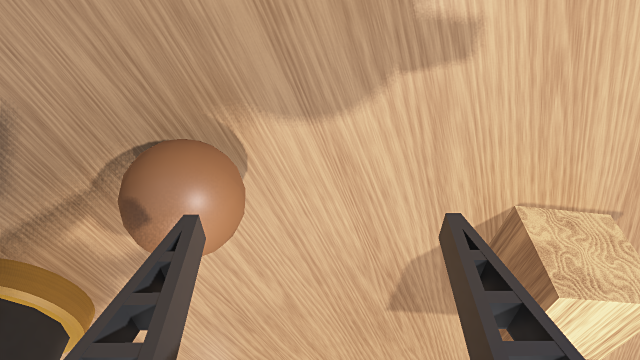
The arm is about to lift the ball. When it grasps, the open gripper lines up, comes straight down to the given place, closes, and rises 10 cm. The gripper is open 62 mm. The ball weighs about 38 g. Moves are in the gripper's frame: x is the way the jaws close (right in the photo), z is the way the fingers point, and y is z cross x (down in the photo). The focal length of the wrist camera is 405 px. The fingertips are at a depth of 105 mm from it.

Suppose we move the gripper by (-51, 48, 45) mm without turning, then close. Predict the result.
It's held firmly, and lifts cleanly.

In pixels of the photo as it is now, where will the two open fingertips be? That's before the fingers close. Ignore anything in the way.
(126, 220) and (273, 220)

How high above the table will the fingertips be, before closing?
29 mm
